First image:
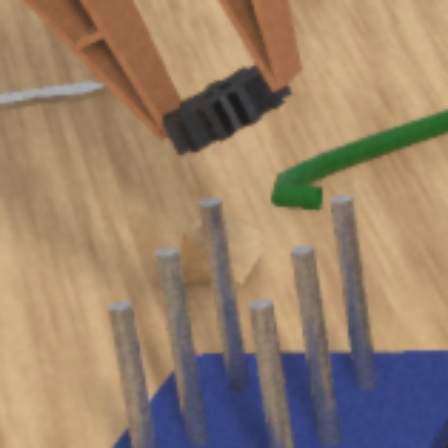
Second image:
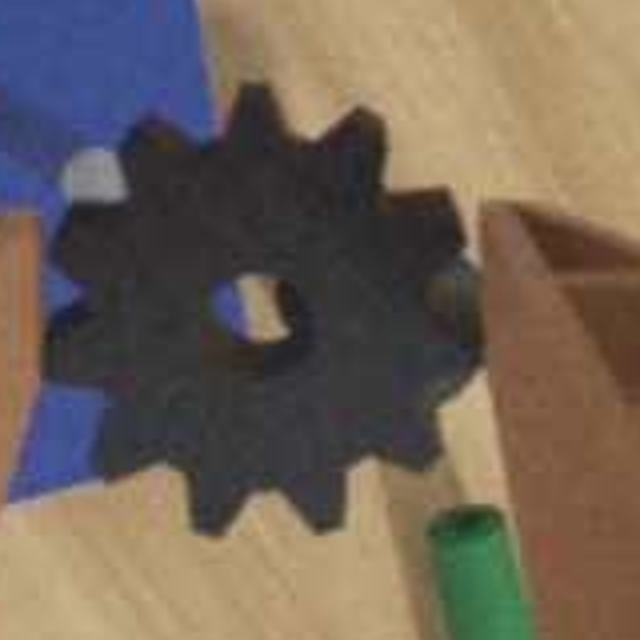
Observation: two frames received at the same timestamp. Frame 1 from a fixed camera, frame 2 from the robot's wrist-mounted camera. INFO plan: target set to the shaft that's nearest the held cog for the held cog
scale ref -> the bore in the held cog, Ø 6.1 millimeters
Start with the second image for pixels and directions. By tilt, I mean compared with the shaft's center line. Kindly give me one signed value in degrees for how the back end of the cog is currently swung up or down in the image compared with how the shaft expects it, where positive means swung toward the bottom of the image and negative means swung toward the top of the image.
+3°

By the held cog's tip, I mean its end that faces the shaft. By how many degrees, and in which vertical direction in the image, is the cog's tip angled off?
3° up

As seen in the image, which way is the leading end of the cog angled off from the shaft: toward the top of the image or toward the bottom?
top

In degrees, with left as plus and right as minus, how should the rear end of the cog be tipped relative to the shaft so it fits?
-21°

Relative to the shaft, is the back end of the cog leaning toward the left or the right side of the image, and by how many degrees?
Toward the left side, 21 degrees

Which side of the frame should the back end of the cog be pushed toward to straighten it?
Right
